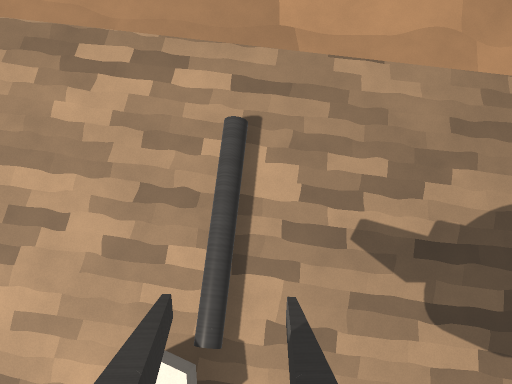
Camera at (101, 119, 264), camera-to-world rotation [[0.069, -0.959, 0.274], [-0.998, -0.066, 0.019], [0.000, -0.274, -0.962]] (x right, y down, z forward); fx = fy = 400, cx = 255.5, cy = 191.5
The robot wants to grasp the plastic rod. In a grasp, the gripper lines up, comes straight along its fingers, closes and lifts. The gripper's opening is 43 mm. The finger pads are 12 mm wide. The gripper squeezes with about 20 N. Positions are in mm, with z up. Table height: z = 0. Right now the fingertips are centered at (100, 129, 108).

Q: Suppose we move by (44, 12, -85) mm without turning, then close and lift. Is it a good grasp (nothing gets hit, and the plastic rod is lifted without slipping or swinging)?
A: No

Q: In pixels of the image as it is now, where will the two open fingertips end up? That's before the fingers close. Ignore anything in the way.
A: (189, 229) and (259, 231)

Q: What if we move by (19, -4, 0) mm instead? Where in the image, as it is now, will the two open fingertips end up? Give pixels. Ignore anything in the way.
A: (188, 256) and (298, 258)

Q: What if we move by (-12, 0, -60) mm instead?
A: (192, 329) and (276, 330)

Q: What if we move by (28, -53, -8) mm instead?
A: (311, 242) and (415, 245)
